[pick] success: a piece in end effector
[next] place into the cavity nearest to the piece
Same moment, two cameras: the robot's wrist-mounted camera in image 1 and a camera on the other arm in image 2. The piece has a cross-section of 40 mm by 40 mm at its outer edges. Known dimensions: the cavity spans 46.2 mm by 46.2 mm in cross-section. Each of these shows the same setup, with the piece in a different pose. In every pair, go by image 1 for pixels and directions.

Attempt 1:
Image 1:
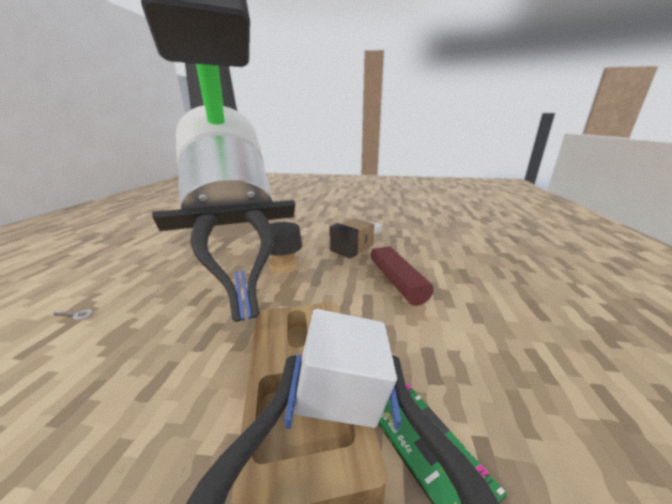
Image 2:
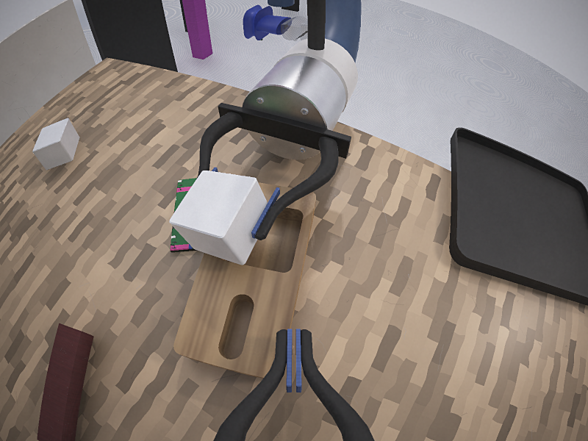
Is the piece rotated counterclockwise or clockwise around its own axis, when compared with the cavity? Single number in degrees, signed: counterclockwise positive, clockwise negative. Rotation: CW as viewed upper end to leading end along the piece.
-11
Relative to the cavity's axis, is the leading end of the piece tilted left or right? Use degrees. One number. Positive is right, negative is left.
-14
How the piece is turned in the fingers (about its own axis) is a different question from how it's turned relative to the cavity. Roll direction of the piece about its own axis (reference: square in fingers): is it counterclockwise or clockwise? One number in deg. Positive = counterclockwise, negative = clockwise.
0
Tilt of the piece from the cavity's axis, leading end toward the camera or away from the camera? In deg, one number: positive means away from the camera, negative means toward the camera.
-1
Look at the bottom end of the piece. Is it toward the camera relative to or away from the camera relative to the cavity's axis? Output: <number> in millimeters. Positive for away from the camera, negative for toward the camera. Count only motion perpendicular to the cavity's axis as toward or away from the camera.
5.6
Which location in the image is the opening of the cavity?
(302, 406)
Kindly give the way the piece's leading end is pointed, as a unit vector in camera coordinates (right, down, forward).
[-0.24, 0.90, 0.37]

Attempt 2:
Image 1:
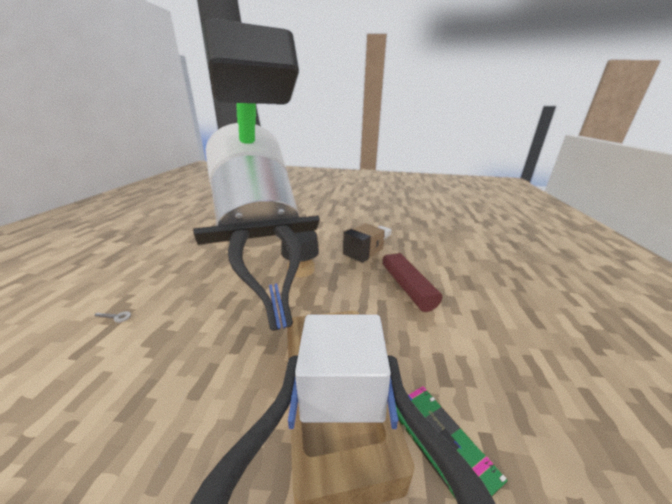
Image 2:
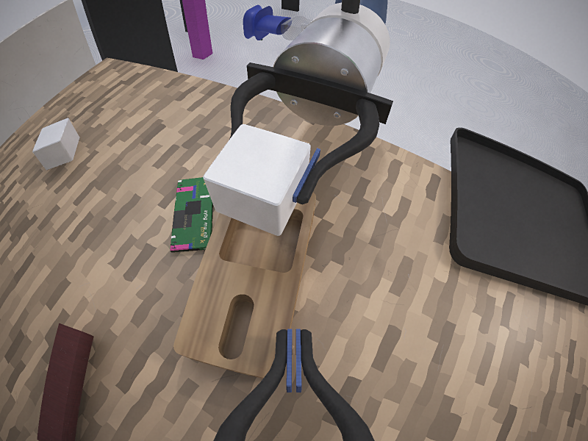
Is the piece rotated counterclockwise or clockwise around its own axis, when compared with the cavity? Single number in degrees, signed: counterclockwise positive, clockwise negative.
-11
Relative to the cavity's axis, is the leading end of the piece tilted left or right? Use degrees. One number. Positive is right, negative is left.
2
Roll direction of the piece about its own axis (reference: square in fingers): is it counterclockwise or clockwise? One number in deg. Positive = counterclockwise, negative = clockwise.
0
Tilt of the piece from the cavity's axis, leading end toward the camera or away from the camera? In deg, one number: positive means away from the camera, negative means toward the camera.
-3
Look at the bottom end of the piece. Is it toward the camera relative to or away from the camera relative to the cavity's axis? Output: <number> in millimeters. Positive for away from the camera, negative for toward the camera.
-7.3
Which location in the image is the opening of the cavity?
(339, 408)
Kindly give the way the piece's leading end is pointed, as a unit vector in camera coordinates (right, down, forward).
[0.00, 0.91, 0.42]

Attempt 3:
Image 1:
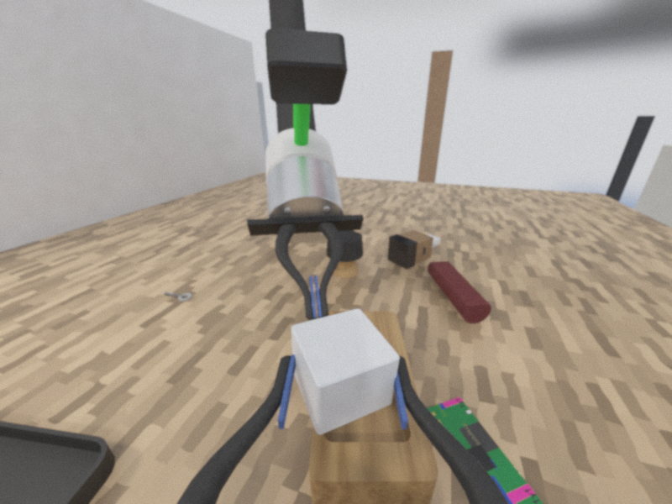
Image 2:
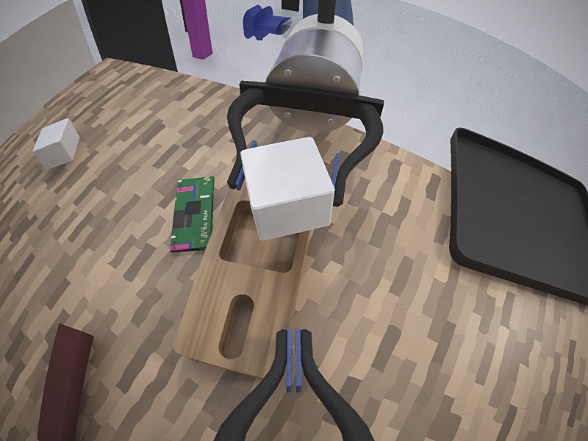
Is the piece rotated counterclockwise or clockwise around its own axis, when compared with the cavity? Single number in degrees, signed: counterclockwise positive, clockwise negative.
25
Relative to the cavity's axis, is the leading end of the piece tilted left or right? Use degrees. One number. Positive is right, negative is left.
-3
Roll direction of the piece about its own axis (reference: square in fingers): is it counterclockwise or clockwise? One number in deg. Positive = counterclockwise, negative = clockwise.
25
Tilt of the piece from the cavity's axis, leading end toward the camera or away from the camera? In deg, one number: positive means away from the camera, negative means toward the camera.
-1
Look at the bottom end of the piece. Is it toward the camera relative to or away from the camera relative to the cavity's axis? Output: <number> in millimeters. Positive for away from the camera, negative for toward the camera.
-9.6
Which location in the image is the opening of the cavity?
(364, 401)
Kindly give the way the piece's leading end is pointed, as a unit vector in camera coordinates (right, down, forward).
[-0.05, 0.91, 0.42]
